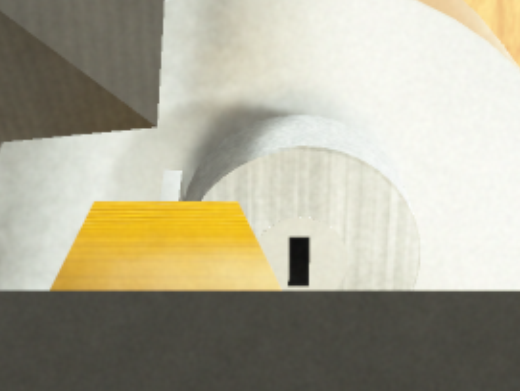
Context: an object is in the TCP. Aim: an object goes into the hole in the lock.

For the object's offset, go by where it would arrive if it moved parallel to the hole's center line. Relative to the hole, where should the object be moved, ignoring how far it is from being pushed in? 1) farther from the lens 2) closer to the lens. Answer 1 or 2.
1

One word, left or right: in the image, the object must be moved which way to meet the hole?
right

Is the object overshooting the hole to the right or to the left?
left

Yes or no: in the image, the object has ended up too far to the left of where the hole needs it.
Yes
